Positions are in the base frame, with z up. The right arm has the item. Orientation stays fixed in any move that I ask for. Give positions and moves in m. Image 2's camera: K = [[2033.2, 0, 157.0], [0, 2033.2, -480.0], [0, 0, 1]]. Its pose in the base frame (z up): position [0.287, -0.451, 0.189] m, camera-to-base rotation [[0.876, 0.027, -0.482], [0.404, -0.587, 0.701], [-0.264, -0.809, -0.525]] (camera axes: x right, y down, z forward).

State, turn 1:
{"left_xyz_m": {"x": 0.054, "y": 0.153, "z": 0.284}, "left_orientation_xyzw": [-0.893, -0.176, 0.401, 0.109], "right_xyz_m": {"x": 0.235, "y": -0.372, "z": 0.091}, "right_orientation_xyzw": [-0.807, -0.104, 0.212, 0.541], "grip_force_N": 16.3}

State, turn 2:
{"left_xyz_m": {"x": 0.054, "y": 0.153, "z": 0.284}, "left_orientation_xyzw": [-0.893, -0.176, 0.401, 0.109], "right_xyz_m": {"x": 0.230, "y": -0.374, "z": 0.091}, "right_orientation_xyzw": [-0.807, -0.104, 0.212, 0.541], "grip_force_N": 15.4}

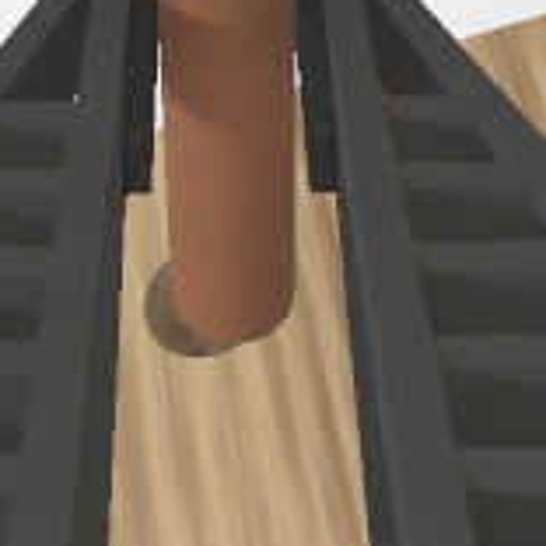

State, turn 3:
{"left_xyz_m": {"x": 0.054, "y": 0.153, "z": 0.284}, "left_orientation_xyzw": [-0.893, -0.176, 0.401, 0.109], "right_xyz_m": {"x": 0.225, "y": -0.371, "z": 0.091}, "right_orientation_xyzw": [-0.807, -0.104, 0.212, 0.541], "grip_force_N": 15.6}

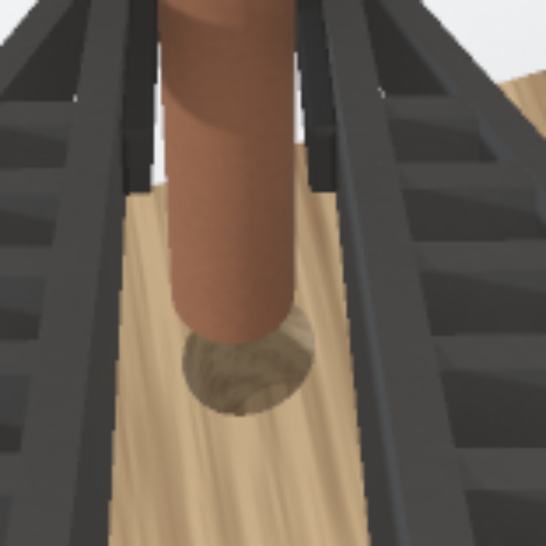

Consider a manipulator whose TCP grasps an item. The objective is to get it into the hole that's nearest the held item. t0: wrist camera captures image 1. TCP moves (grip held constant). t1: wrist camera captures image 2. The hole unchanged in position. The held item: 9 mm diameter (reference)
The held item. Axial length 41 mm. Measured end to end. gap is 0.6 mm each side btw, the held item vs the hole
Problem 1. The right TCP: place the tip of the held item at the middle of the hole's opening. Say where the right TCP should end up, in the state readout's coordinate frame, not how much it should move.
{"x": 0.224, "y": -0.371, "z": 0.084}
